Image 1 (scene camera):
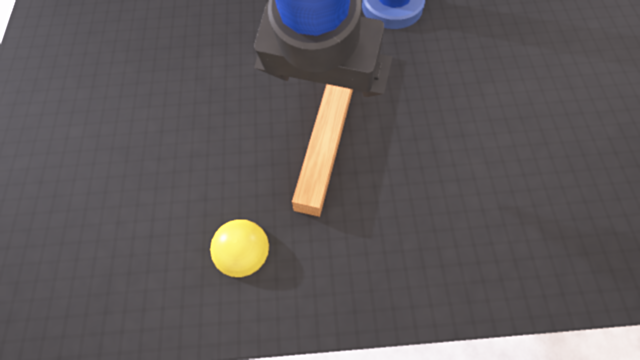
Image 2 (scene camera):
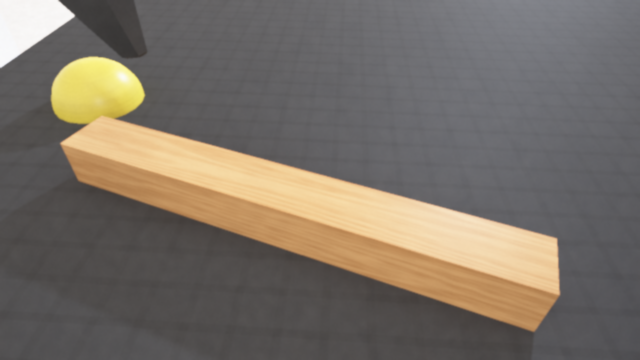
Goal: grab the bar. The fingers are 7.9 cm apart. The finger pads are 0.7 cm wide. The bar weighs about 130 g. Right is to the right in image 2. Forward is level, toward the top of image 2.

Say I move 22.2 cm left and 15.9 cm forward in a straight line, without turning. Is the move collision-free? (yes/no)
yes
